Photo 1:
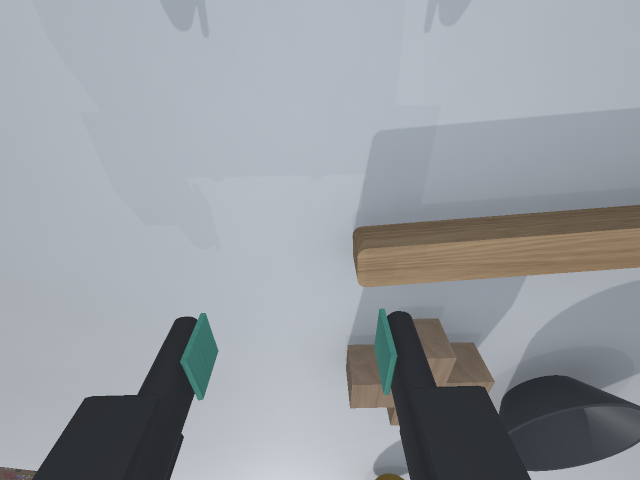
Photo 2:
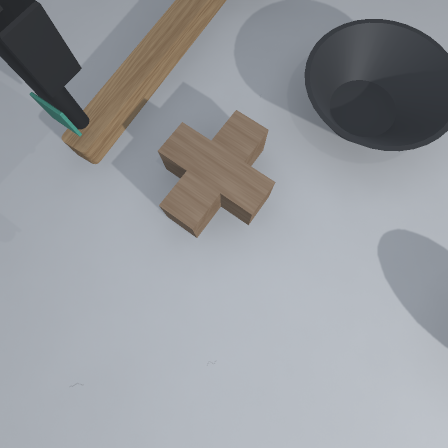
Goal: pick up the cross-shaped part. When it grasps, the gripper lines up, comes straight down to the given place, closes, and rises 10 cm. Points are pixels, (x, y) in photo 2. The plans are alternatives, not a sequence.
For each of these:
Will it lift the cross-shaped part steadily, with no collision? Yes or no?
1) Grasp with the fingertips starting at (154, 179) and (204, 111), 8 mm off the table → Yes
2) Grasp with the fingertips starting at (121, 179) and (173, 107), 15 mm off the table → No
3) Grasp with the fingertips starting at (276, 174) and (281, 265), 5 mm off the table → No
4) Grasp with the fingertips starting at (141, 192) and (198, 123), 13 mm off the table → Yes
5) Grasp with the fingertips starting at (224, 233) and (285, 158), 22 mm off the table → Yes
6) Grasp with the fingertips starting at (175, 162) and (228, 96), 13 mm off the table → No
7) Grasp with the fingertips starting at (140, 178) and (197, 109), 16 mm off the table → Yes
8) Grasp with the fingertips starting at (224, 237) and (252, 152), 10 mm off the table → No
